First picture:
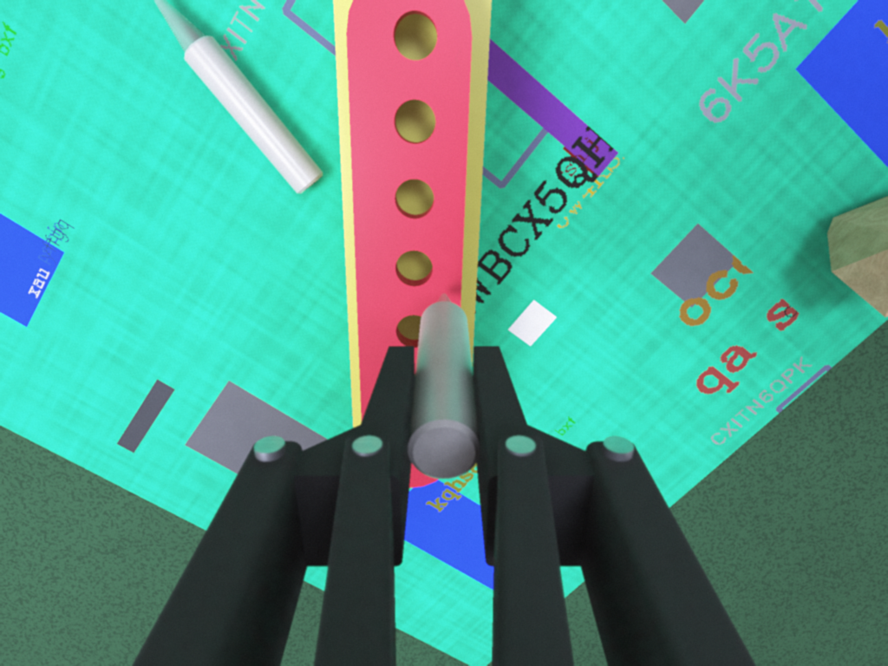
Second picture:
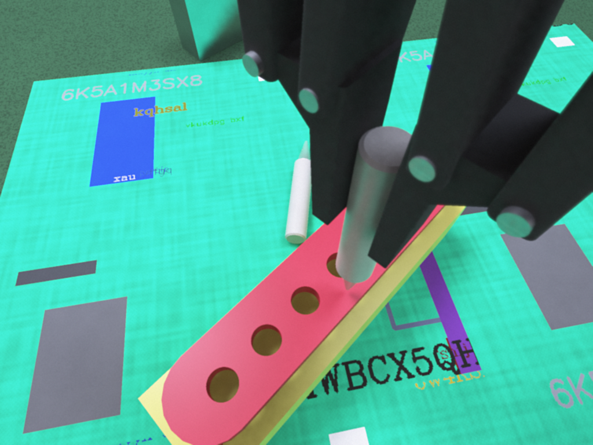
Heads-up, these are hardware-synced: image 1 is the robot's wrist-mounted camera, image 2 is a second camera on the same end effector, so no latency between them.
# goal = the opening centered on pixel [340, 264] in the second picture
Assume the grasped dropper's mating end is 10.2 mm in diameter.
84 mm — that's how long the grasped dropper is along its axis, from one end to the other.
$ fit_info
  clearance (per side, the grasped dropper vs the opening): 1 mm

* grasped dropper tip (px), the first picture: x=444, y=296
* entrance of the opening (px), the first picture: x=414, y=268
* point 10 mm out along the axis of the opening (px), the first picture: x=412, y=277
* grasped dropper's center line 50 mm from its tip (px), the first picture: x=444, y=367
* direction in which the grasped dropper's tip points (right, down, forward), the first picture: [0.00, -0.41, 0.91]
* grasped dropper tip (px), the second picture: x=347, y=288
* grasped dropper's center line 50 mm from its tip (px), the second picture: x=366, y=226
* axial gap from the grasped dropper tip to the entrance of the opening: 4 mm
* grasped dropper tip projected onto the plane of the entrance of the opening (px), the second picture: x=346, y=291
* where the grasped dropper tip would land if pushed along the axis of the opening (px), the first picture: x=443, y=291
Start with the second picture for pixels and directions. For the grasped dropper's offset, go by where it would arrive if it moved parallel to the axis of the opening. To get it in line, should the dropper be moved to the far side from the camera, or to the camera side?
To the far side from the camera, 11 mm.
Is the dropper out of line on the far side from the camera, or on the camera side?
On the camera side, 11 mm.
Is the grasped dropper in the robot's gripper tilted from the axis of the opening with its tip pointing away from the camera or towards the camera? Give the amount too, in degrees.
0°
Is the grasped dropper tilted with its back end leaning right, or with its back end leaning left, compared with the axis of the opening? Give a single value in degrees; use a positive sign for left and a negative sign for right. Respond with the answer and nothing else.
1
